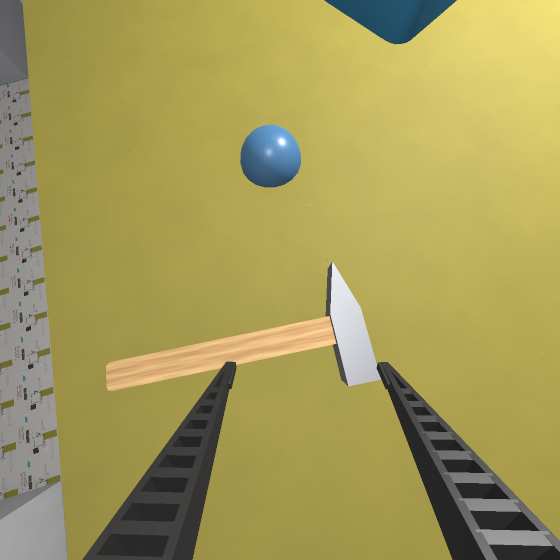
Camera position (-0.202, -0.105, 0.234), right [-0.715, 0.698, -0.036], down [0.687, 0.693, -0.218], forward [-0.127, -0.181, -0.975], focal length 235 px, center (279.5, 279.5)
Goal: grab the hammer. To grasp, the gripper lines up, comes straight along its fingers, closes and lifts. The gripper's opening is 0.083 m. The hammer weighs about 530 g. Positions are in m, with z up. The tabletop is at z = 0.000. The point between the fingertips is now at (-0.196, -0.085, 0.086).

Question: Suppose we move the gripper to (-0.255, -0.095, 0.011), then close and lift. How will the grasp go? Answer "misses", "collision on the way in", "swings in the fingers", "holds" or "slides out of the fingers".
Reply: holds

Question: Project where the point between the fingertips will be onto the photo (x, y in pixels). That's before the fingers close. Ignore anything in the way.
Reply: (337, 300)

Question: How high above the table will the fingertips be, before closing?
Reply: 0.011 m

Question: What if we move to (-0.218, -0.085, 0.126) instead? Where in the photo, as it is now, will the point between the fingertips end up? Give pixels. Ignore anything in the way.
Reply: (347, 339)

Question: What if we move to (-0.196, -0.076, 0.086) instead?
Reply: (316, 375)

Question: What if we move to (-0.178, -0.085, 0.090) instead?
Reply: (283, 389)

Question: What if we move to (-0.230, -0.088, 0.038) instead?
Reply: (328, 323)
